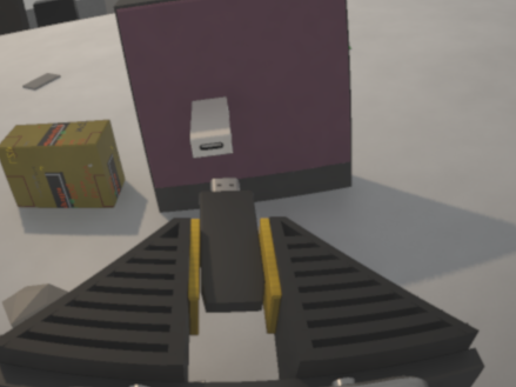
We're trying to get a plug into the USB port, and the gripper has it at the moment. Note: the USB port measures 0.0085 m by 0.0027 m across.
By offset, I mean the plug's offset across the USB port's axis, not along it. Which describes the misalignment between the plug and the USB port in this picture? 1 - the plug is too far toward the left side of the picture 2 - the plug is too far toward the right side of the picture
2
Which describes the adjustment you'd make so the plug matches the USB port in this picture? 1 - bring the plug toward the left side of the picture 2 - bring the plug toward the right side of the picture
1
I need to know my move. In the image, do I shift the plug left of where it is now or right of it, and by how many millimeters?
Left of it, 3.8 mm
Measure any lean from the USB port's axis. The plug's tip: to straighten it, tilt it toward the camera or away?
Away, by 6°.
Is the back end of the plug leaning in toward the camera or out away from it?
away
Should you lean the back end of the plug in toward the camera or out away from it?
toward
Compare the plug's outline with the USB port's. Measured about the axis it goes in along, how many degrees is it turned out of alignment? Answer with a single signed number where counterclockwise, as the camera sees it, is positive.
-8 degrees
